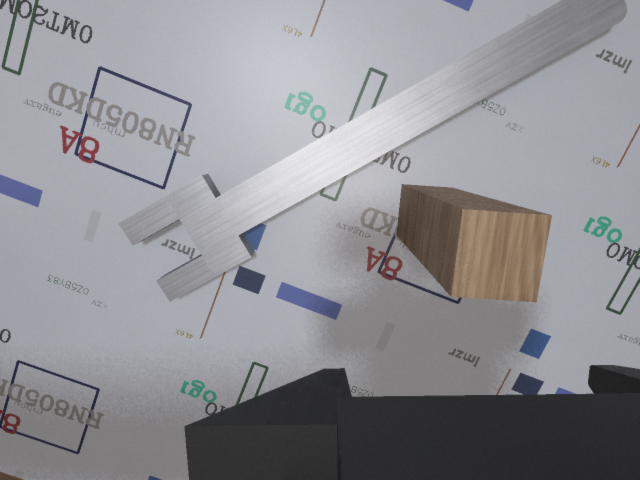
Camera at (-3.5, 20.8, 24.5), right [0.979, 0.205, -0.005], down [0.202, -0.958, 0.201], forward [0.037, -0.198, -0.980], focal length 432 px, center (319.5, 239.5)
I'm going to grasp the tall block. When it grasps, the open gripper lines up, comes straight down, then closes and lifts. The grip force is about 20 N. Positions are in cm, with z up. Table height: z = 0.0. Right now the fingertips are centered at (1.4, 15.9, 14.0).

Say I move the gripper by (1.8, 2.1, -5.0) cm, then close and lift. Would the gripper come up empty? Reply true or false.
false
